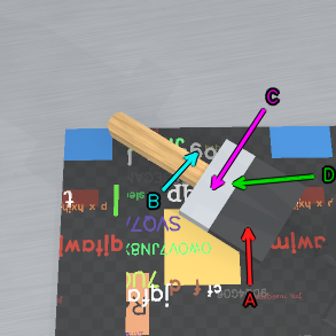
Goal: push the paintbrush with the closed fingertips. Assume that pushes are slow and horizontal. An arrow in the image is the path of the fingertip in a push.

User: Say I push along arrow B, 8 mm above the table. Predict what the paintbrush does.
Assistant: It slides, and turns clockwise by about 25° (seen from above).
